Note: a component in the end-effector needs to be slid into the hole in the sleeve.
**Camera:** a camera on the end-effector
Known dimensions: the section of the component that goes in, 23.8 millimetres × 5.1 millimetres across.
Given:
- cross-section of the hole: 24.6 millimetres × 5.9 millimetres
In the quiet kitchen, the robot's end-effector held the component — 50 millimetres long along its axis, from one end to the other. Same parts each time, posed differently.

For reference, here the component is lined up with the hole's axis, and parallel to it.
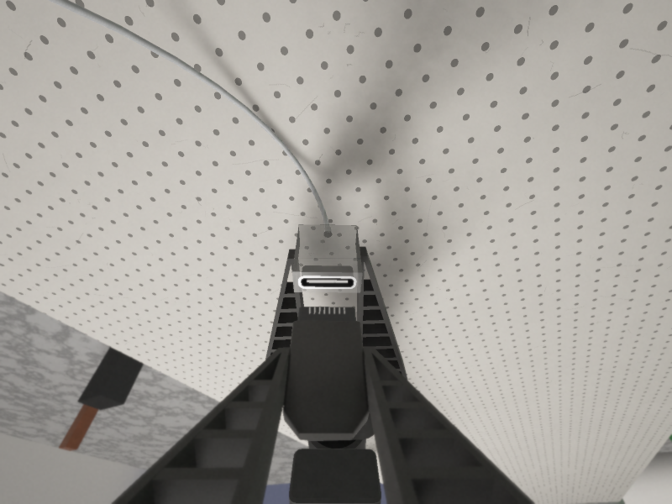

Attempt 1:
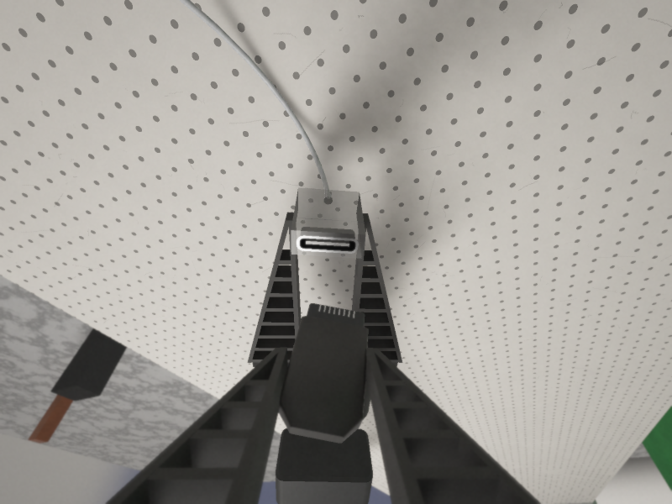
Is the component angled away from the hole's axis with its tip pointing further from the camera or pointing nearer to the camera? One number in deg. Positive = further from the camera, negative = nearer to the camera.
1
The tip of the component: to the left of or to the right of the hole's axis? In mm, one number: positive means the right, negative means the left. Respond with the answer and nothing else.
3.7
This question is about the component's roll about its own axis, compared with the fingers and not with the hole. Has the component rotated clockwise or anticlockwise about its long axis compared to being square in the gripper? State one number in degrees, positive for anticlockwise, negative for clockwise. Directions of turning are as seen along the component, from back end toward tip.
-6
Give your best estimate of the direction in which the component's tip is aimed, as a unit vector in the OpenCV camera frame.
[0.13, -0.64, 0.76]
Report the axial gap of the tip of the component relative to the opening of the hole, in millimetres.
21.8

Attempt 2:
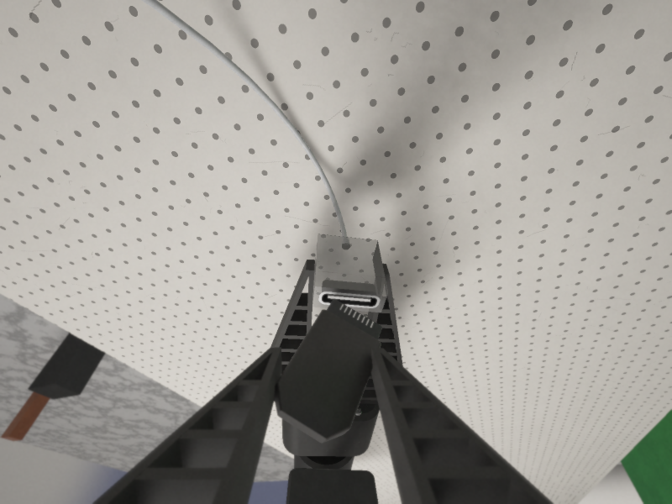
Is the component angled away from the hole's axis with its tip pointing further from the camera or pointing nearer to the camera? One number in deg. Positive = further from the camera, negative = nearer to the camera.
5
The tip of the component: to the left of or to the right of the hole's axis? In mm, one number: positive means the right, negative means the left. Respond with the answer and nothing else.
2.5
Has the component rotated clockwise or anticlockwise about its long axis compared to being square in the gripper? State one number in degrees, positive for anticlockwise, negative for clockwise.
-19
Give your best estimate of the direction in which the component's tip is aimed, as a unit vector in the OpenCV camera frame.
[0.39, -0.56, 0.73]
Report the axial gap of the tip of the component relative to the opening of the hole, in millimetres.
8.3
